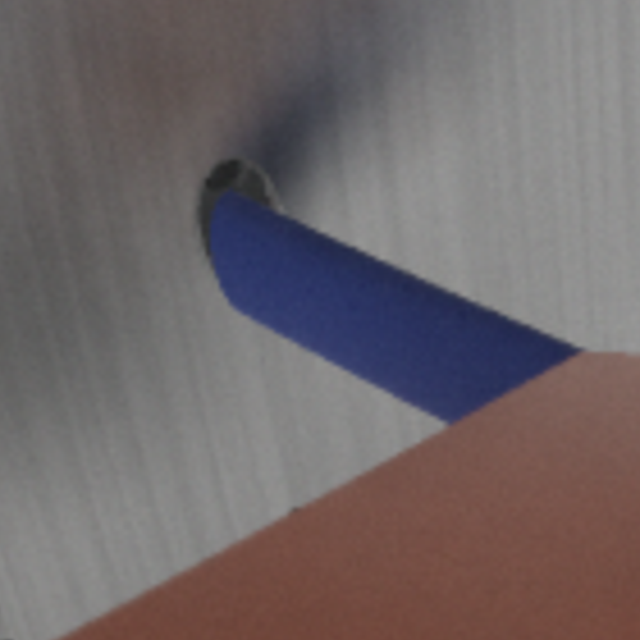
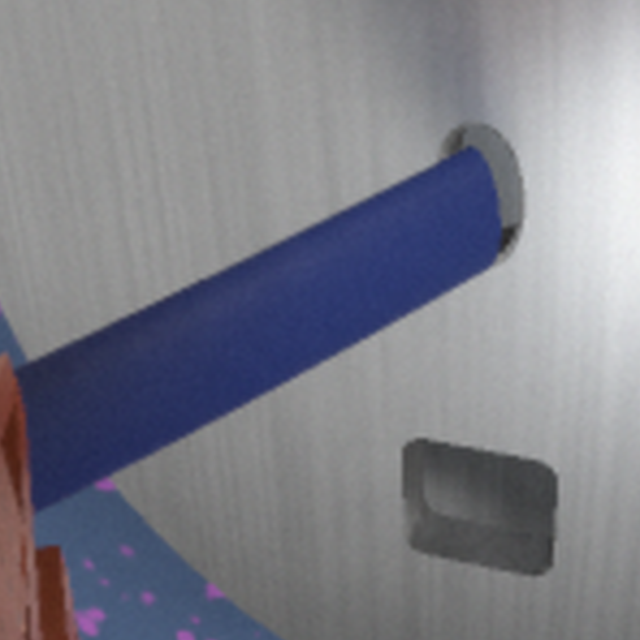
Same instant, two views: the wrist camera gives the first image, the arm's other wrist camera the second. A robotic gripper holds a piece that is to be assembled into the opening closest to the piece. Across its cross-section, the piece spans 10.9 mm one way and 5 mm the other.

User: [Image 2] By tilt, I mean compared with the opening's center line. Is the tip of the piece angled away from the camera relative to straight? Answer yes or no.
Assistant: no
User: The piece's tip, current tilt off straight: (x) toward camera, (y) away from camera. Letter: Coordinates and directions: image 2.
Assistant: x
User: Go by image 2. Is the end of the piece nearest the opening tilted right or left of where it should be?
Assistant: right
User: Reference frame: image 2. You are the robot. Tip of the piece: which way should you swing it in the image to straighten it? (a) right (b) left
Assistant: b
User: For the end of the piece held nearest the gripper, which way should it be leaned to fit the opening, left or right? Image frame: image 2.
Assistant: right
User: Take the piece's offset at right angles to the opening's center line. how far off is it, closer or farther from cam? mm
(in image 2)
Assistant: closer, 0.6 mm
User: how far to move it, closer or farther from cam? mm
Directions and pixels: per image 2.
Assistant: farther, 0.6 mm
